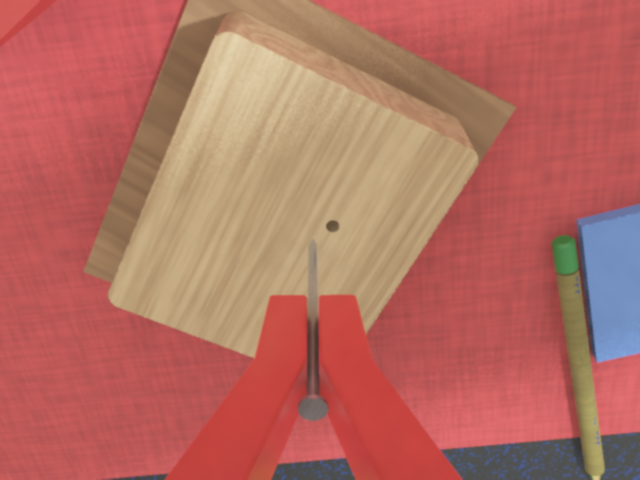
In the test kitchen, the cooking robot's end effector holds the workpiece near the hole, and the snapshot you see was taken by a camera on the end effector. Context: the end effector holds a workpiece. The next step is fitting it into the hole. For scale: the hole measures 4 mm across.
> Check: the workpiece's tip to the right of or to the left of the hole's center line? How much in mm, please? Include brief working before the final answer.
Tip at [312, 238], hole at [332, 226]
Gap along the axis ≈ 2.1 mm
Pushed straight in, it lands at [312, 235]
Its miss has a component of 20.3 px left
Scale that way ≈ 3.51 px/mm
Offset = 20.3 / 3.51 = 5.8 mm
Answer: Left, 5.8 mm

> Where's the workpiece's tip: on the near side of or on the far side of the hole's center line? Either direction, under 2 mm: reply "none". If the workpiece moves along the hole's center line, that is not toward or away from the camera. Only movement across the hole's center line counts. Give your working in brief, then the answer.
Tip at [312, 238], hole at [332, 226]
Gap along the axis ≈ 2.1 mm
Pushed straight in, it lands at [312, 235]
Its miss has a component of 8.4 px to the far side
Scale that way ≈ 3.06 px/mm
Offset = 8.4 / 3.06 = 2.7 mm
Answer: Far side

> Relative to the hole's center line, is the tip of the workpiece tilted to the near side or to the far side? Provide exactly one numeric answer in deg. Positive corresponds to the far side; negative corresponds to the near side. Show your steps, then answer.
If it were straight, the workpiece would be seen about 30° from end-on
It's seen about 30° from end-on
Its back end leans 30 - 30 = 0°
Answer: 0

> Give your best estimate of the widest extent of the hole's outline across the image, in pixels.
14 px

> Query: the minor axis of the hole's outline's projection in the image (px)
12 px

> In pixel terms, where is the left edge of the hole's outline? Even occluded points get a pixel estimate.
[325, 226]

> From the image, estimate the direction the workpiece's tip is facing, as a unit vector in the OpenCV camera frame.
[-0.01, -0.50, 0.87]

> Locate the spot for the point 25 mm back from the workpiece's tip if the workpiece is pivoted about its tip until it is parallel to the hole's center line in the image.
[312, 288]
